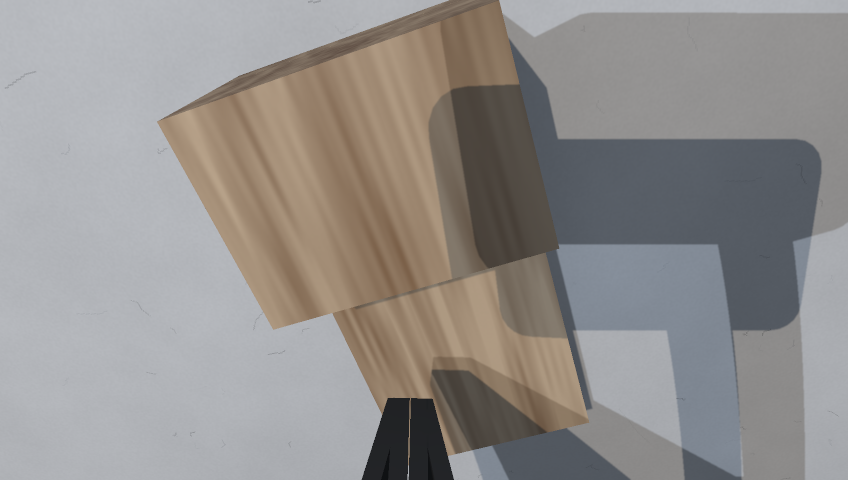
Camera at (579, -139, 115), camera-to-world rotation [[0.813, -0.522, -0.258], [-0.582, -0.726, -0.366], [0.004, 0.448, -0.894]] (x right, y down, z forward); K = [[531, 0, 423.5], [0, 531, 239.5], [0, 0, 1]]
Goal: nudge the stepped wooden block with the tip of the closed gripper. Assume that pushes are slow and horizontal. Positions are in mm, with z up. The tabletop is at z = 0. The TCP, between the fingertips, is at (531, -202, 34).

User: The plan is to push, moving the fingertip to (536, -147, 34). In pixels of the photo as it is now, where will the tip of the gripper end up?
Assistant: (236, 189)

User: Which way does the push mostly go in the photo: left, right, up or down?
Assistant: up

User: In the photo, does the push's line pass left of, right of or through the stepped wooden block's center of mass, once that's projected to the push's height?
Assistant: Left of it

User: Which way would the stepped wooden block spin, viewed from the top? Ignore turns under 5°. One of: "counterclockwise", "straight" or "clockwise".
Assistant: clockwise
